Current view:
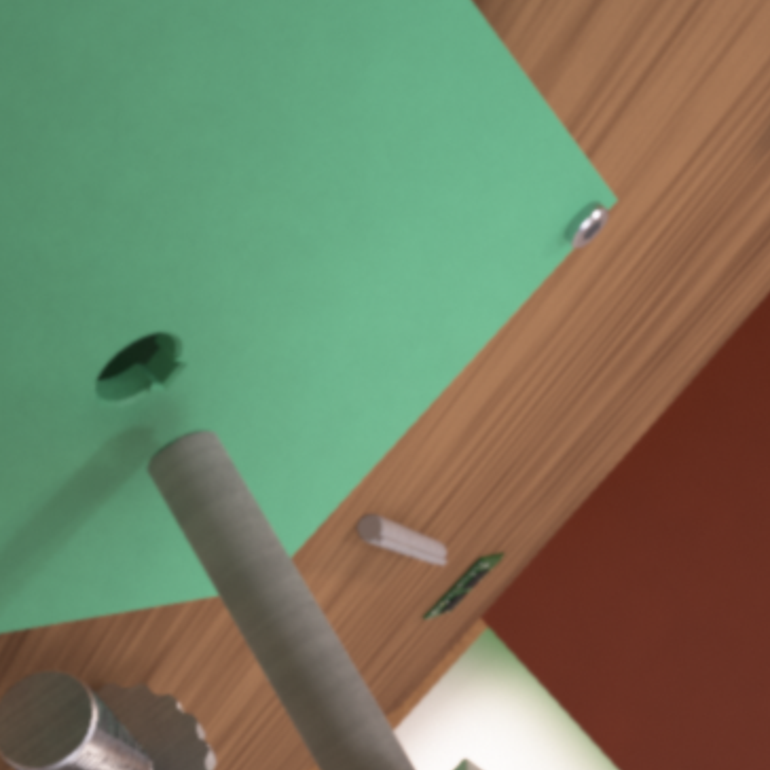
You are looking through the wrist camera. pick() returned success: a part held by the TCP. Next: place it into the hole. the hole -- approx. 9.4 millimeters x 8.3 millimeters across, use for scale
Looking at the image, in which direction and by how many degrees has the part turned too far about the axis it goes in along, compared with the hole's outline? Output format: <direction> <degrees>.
counterclockwise 4
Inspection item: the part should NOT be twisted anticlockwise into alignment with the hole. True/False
True
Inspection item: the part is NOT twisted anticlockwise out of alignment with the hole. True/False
False
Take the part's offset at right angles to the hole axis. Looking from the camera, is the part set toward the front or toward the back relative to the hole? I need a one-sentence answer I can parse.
It is set toward the back.
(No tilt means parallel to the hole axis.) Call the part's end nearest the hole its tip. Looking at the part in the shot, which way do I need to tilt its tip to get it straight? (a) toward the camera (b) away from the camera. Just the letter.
b
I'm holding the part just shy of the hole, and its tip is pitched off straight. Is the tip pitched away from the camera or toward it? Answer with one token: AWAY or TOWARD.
TOWARD
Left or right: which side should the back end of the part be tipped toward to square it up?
Right
